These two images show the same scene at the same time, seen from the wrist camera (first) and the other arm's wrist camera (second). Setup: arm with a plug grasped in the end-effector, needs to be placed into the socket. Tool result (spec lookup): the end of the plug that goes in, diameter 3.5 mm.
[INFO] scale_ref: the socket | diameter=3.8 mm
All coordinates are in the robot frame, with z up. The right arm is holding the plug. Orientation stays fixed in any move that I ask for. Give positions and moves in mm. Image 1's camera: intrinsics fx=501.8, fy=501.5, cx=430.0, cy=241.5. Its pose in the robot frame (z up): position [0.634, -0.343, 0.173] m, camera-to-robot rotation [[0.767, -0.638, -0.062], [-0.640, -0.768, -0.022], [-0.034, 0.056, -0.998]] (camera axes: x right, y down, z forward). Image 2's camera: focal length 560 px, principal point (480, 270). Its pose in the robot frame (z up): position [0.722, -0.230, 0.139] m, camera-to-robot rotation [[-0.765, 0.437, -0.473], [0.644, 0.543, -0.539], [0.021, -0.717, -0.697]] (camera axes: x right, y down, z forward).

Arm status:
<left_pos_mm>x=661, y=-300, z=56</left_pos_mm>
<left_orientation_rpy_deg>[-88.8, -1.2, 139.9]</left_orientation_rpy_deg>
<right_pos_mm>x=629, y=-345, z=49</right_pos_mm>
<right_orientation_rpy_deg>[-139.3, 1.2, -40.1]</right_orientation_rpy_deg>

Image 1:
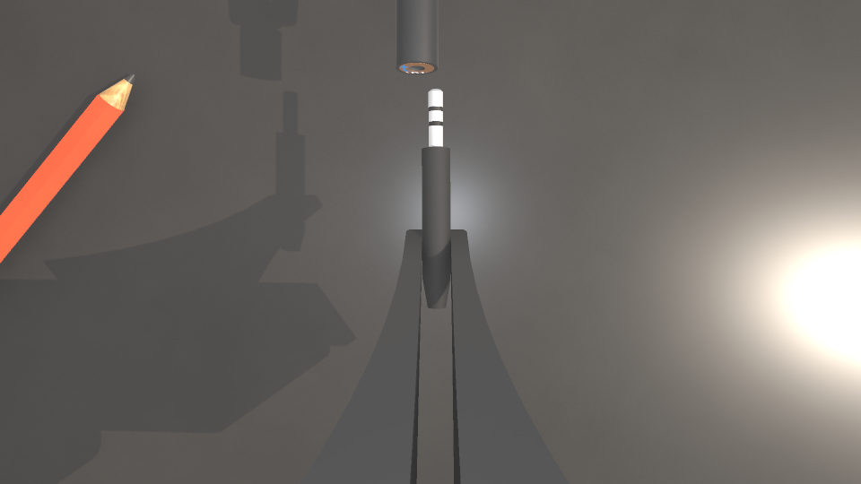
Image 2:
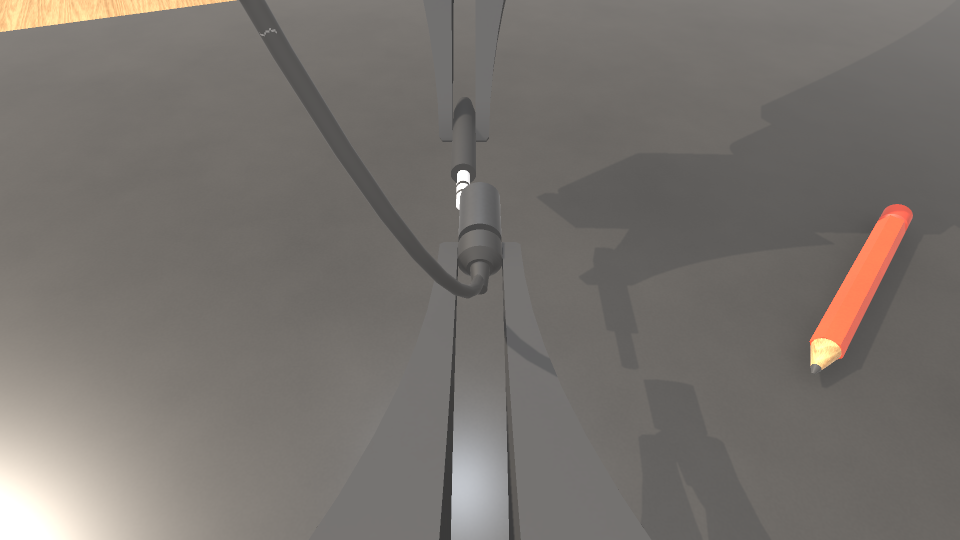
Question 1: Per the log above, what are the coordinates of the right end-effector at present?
x=629, y=-345, z=49
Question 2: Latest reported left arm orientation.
[-88.8, -1.2, 139.9]
